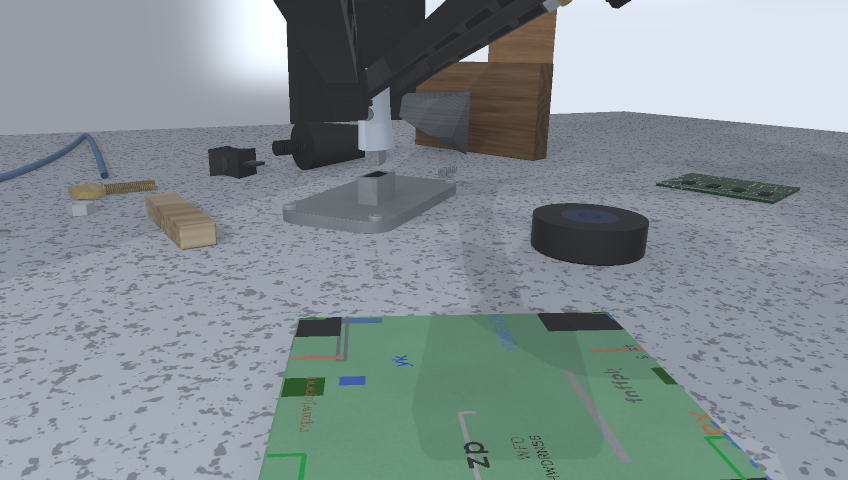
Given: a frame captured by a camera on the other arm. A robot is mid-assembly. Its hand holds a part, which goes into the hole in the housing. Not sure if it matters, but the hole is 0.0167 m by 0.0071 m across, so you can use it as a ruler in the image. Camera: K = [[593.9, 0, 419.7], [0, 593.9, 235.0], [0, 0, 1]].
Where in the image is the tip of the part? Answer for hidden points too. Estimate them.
(377, 164)
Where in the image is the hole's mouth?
(376, 174)
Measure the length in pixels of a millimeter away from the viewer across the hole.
0.4
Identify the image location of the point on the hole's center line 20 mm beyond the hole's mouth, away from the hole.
(376, 131)
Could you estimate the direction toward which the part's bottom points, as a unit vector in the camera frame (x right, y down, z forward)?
[0.05, 0.94, 0.33]
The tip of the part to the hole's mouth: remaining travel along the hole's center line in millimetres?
5.7 mm
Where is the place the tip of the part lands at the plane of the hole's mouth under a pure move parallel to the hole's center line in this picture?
(377, 176)
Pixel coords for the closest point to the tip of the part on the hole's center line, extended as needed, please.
(376, 162)
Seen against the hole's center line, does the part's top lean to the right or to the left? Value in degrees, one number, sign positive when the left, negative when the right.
4.0
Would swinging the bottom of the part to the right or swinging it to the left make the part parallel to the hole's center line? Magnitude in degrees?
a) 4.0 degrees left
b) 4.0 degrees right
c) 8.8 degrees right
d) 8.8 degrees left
a
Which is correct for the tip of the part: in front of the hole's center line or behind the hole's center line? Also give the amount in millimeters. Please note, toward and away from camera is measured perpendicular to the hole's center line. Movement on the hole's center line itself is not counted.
Hard to tell from this view: probably between 8.0 mm in front and 4.0 mm behind. I'd look again from closer, or from another side.
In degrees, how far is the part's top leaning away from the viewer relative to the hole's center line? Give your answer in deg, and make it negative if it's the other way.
-2.9
